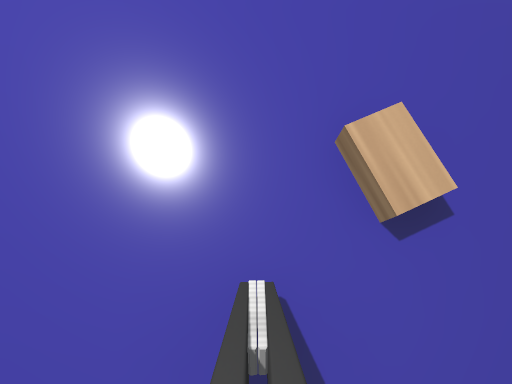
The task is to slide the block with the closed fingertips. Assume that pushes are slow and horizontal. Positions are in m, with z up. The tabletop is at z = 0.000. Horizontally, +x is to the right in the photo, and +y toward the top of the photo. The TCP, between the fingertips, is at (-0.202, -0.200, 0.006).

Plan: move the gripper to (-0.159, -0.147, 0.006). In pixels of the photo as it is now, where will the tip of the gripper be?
(375, 139)

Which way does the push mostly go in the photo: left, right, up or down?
up

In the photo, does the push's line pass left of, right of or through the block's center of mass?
Left of it

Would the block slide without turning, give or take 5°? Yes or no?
No

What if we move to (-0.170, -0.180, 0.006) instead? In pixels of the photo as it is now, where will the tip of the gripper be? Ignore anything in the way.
(353, 230)

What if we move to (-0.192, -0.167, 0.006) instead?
(286, 190)
